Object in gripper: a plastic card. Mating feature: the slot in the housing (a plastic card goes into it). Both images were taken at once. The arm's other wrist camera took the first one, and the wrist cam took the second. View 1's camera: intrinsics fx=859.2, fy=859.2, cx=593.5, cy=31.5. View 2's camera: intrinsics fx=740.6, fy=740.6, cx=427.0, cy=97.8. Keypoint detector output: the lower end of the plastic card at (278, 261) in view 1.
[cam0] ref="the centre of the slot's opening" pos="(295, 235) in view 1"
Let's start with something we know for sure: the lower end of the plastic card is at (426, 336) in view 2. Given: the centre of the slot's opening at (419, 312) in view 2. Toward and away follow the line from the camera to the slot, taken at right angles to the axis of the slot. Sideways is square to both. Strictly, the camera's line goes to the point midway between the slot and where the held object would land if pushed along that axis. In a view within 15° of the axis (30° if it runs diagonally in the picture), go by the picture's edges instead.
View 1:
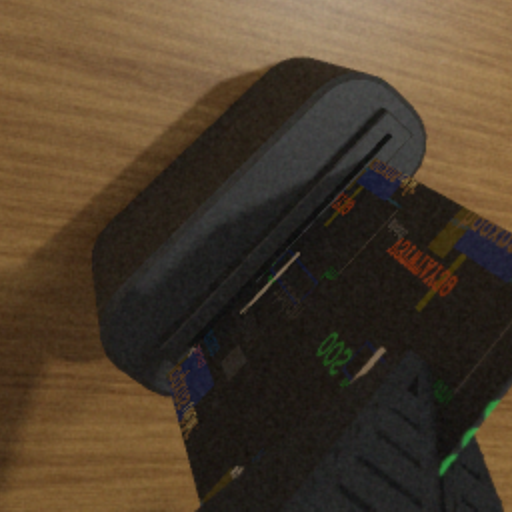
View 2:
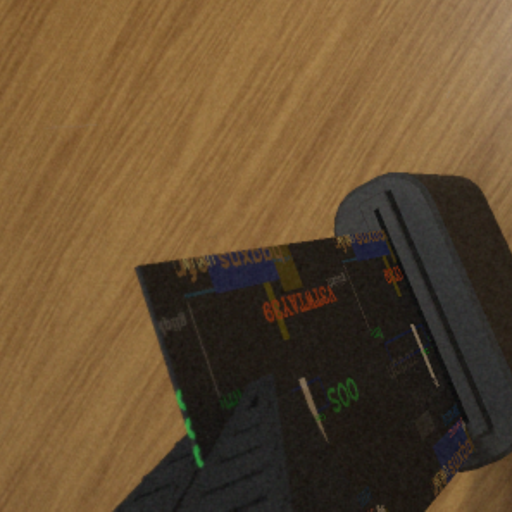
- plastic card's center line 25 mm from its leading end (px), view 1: (309, 301)
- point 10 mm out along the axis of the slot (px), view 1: (307, 247)
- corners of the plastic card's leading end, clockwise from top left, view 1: (370, 162), (373, 165), (176, 371), (172, 368)
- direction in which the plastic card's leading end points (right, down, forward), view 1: [-0.52, -0.04, 0.85]
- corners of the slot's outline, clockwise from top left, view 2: (374, 213), (379, 211), (468, 418), (463, 421)
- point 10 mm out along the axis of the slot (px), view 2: (404, 319)
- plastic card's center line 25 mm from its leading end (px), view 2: (385, 359)
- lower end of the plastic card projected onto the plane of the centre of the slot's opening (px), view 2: (430, 334)
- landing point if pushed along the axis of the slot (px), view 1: (275, 258)
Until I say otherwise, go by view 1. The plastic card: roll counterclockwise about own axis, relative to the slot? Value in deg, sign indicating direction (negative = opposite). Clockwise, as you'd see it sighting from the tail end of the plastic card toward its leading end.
-1
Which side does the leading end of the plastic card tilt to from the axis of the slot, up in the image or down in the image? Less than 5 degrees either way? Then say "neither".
neither
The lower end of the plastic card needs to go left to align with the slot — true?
no
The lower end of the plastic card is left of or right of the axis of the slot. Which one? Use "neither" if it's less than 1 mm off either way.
left
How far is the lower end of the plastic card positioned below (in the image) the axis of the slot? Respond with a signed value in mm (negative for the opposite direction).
4
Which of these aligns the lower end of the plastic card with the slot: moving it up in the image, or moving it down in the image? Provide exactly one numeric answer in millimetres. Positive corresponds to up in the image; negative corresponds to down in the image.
4
